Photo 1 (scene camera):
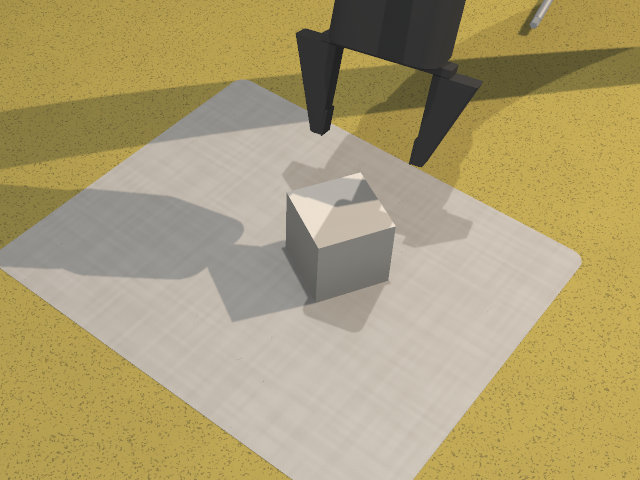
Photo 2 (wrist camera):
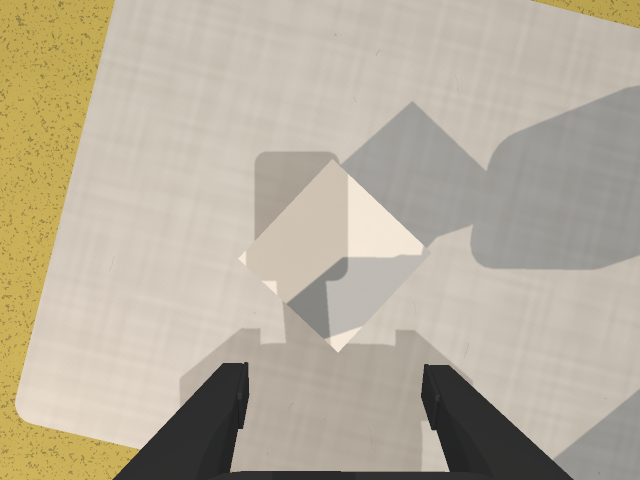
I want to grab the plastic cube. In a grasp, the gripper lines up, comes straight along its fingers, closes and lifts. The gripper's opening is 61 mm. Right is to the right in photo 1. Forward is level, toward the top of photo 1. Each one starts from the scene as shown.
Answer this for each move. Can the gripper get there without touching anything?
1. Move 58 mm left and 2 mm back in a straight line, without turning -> Yes.
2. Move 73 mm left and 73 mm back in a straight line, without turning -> Yes.
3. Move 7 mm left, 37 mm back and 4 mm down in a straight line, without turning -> Yes.
